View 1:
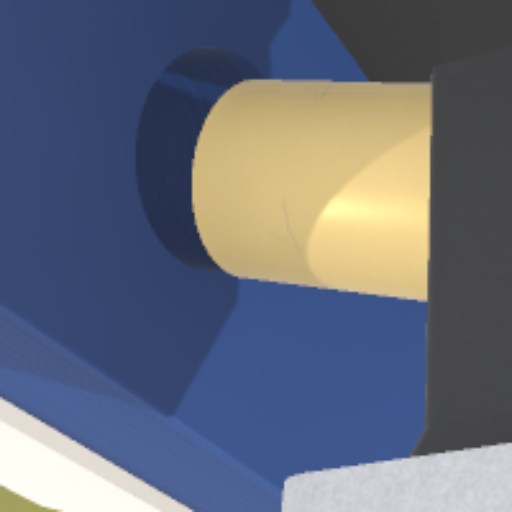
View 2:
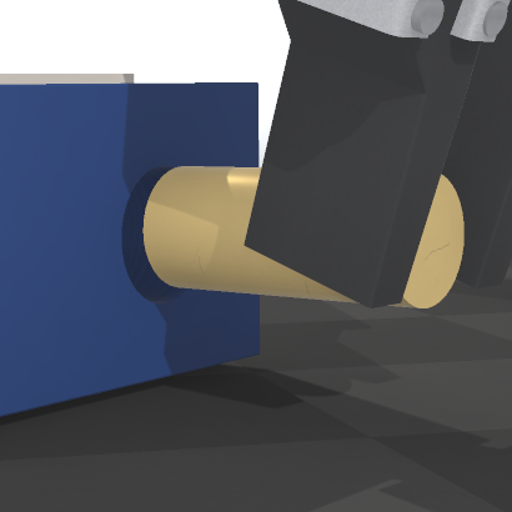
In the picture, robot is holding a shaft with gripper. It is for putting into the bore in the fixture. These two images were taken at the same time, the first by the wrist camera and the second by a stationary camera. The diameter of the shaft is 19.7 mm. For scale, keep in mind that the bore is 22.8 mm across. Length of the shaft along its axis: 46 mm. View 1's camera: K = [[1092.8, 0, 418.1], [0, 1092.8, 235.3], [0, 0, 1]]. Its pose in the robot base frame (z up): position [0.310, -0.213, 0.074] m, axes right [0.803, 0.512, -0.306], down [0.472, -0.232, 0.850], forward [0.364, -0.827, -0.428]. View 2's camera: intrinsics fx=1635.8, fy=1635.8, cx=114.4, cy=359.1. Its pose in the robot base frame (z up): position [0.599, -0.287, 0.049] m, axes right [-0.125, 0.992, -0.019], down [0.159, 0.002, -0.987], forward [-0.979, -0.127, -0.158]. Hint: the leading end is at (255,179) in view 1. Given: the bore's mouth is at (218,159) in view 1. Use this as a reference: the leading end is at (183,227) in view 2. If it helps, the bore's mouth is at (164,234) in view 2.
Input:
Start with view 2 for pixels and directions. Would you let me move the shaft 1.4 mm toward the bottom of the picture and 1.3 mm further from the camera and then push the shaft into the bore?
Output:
Not yet. Swing the shaft's rear end 4.5 degrees further from the camera, pivoting on its leading end. Then make that move, and push it straight in.
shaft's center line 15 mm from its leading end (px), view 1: (387,189)
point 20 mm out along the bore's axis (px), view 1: (382,161)
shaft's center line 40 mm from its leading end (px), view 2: (392,238)
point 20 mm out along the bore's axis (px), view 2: (265,239)
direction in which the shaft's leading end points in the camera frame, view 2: [-0.73, -0.10, 0.67]
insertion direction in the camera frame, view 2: [-0.78, -0.08, 0.62]
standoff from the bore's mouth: 4.9 mm
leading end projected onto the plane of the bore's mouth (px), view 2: (159,226)
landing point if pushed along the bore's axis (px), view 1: (218,178)
